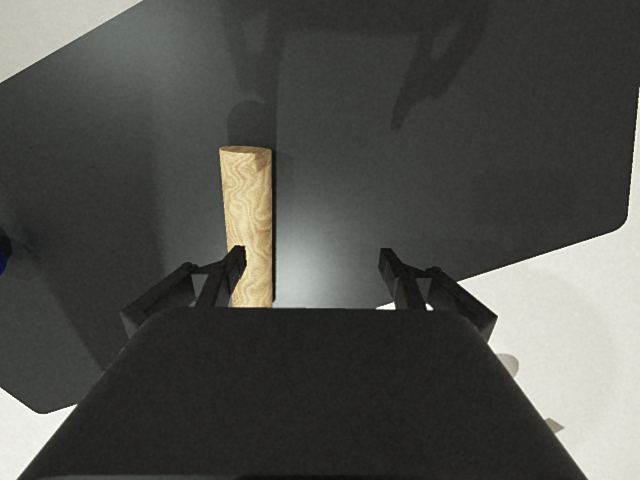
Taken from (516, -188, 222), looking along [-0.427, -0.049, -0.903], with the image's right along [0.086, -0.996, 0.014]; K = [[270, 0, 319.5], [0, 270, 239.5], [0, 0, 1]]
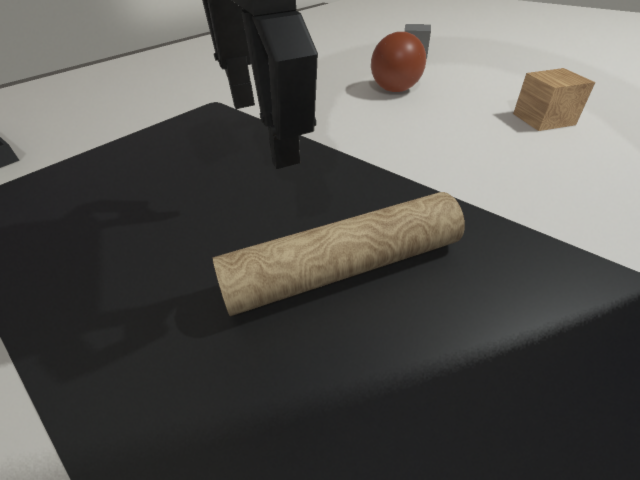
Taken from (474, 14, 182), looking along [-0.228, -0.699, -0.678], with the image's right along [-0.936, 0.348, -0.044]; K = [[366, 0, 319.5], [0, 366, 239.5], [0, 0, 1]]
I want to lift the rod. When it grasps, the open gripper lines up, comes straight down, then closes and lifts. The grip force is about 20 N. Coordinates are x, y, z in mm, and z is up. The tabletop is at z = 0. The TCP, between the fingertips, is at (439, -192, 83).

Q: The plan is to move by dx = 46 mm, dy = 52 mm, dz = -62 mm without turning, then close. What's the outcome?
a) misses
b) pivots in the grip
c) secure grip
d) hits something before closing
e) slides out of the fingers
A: c

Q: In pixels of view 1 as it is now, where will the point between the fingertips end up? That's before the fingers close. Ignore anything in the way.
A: (245, 152)

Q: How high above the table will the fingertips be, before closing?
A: 21 mm
